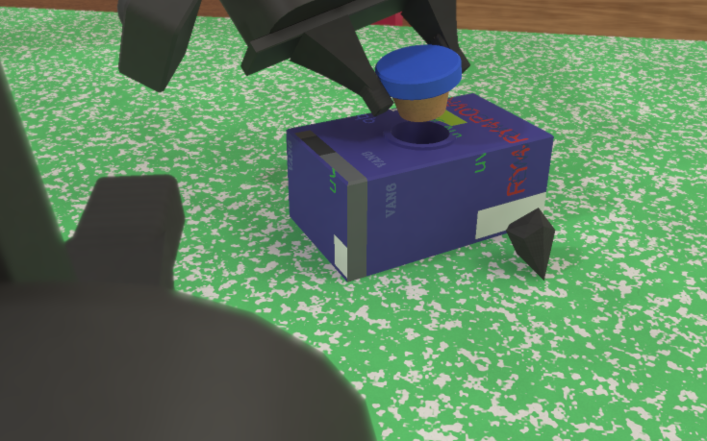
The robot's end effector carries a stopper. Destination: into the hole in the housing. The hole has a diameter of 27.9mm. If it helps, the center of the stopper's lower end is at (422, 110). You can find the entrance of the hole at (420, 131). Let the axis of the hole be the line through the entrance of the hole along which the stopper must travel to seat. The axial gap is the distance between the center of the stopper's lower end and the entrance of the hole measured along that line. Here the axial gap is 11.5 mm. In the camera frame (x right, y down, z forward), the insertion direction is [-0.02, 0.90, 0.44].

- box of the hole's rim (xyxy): [390, 120, 449, 144]
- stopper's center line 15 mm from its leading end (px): (419, 81)
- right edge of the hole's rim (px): (449, 133)
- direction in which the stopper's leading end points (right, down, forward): [0.13, 0.83, 0.54]
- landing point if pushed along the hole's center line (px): (421, 132)

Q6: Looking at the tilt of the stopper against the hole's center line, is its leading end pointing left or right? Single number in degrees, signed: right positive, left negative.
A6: +8

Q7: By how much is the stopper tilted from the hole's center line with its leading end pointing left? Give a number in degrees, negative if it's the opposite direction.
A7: -8

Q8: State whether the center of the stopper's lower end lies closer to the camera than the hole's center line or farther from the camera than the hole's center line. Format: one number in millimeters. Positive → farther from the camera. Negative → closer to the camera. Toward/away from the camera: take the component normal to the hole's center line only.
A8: -0.9

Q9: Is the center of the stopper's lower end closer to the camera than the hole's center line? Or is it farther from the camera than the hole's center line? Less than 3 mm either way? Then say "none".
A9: none

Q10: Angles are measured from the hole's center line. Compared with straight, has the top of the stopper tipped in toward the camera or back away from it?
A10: It has tipped 8 degrees in toward the camera.

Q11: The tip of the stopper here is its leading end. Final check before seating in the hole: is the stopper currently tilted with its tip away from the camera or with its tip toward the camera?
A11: It is tilted with its tip 8° away from the camera.
